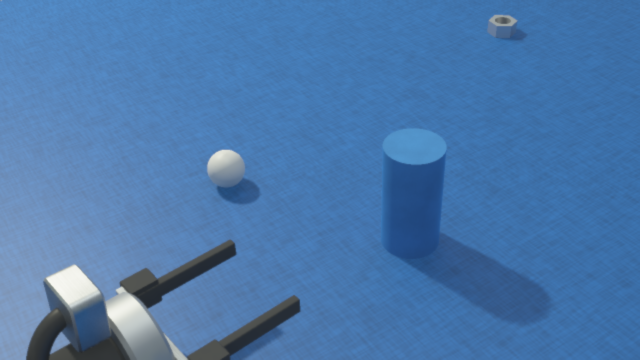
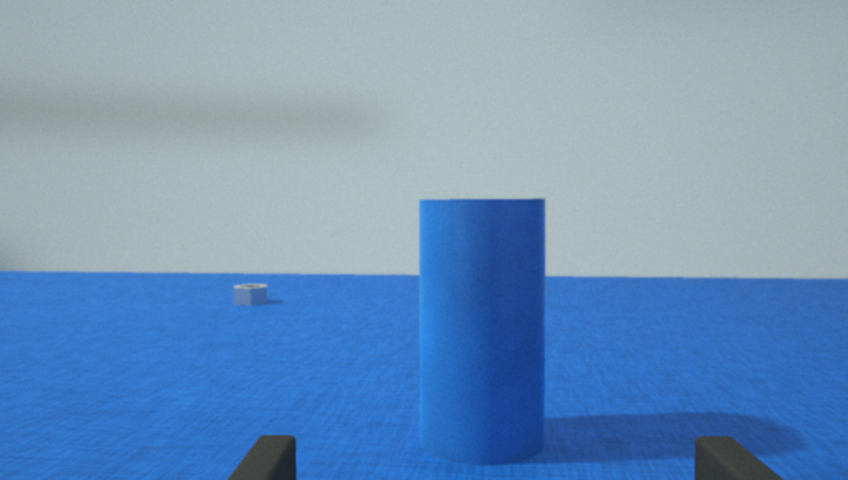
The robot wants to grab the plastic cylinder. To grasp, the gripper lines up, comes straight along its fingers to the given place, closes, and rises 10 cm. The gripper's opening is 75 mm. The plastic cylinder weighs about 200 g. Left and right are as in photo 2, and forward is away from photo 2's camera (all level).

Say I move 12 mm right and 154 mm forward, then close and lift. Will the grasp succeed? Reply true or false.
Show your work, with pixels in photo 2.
Open fingertips: (394, 320) and (573, 320)
Their height above the table: 51 mm
Way in: clear.
The fingers overlap it by 27 mm from their tips.
Width at the pads: 51 mm
Once gripped, the pads press on it head-on.
Weight: about 200 g
Center of mass: (481, 321)
The pads can hold that.
Answer: true

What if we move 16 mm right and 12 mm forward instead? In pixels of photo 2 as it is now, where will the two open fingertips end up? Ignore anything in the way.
(385, 444) and (747, 445)

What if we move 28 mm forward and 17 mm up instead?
(318, 348) and (645, 348)
